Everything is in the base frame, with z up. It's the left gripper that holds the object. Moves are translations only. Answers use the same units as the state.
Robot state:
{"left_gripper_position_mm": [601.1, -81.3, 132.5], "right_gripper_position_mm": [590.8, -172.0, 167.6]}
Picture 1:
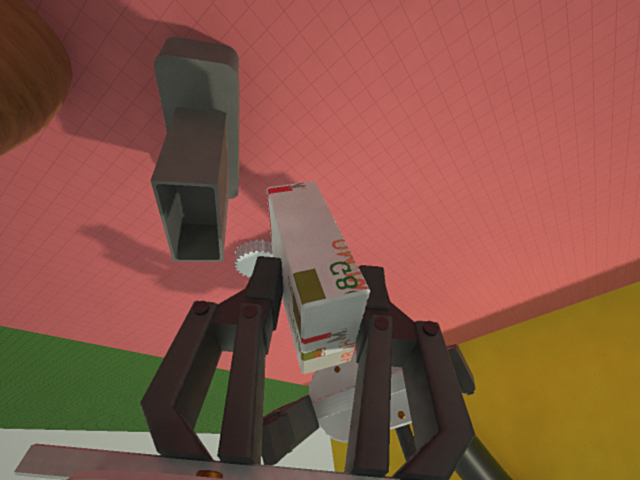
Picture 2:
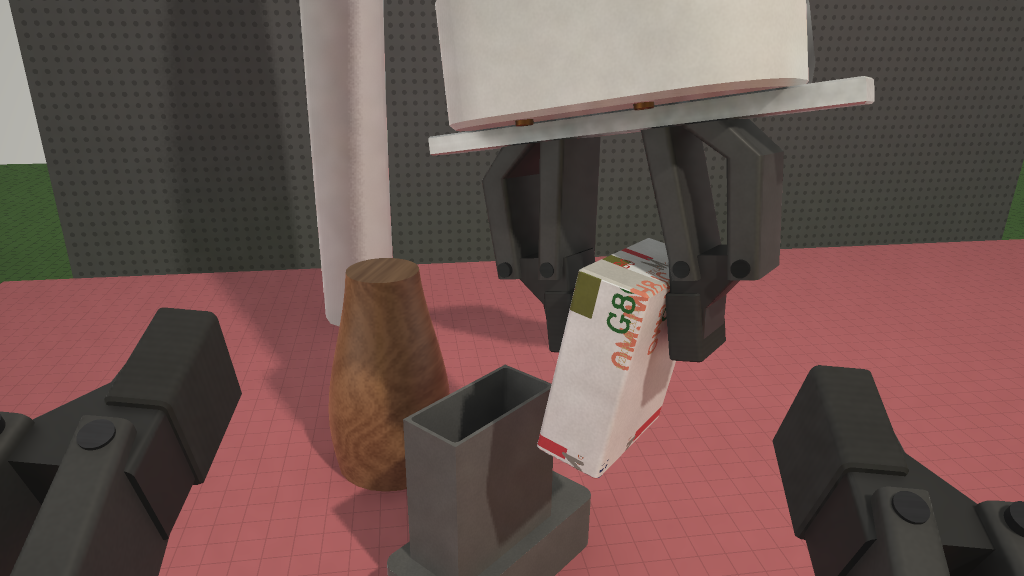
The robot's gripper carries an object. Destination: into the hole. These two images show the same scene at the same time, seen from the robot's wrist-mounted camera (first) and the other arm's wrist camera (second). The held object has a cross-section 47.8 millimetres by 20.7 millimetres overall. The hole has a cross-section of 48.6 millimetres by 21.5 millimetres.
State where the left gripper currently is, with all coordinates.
[601.1, -81.3, 132.5]
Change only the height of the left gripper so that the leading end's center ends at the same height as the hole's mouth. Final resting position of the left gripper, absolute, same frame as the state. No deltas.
[601.1, -81.3, 129.0]
